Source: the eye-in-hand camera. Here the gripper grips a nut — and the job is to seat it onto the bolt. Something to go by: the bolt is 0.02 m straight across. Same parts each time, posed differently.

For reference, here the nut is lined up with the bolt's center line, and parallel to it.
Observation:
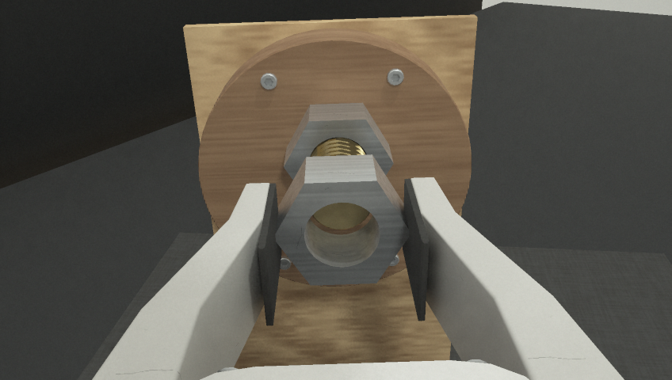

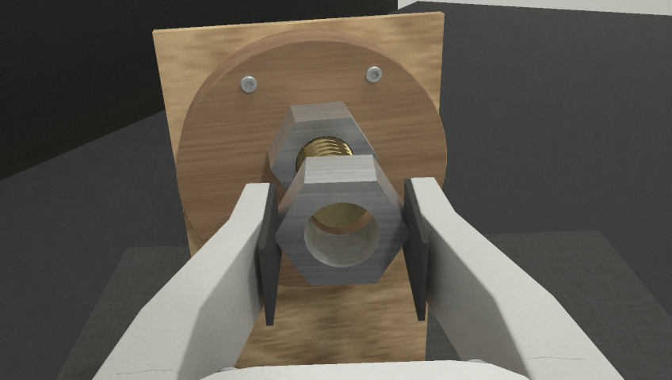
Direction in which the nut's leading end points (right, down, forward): [-0.01, -0.46, 0.89]

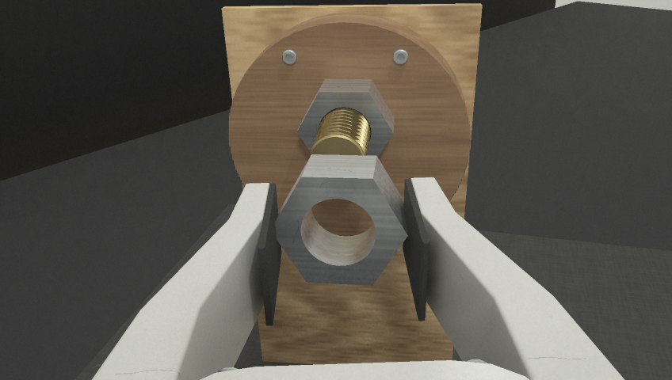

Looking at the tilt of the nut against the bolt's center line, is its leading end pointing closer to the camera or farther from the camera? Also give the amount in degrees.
3° farther
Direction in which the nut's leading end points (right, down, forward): [0.13, -0.41, 0.90]

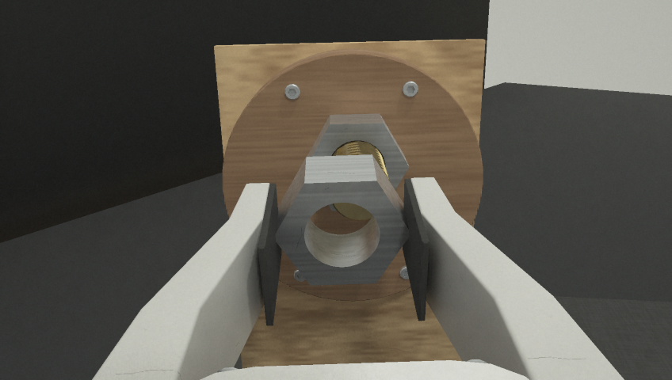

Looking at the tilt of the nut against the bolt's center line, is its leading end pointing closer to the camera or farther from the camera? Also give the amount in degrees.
8° closer
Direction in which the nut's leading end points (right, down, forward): [-0.01, -0.46, 0.89]

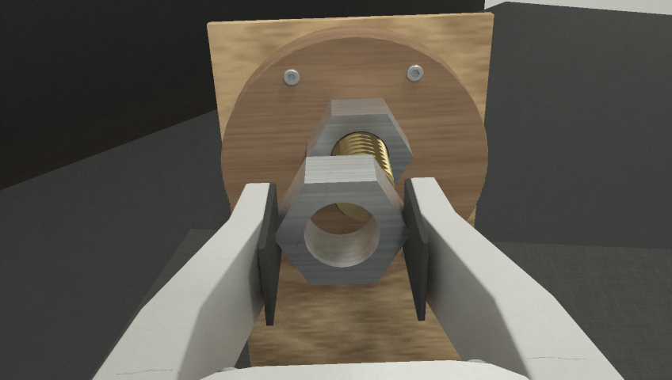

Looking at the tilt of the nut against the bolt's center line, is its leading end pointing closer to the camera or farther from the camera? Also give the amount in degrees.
0°
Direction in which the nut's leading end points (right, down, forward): [-0.01, -0.46, 0.89]

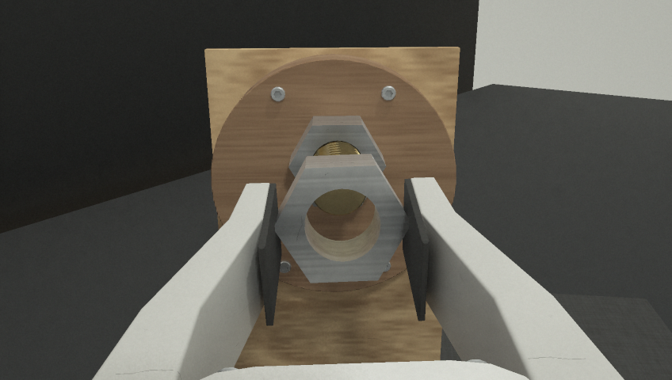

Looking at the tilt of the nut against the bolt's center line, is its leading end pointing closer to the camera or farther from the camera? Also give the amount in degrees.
5° farther
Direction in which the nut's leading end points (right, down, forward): [-0.02, -0.25, 0.97]

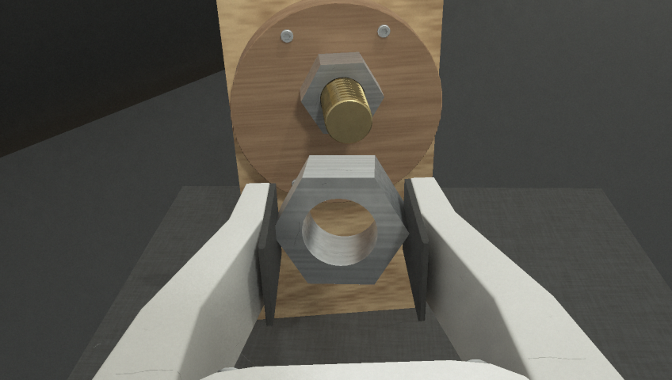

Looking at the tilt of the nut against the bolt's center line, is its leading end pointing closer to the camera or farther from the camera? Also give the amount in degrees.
7° farther
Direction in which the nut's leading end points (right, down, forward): [0.08, -0.41, 0.91]

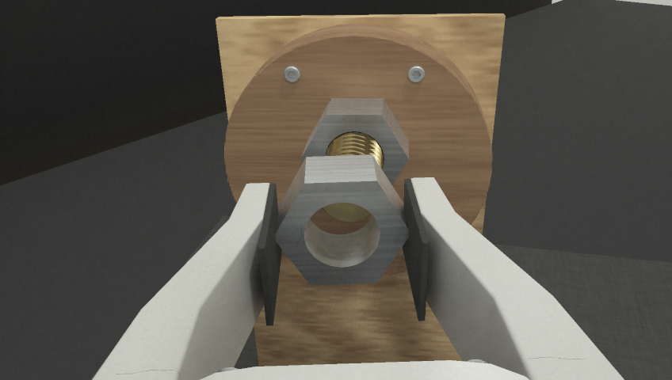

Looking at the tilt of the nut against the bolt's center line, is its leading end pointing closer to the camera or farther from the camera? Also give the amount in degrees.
2° farther
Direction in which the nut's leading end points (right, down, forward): [-0.01, -0.46, 0.89]
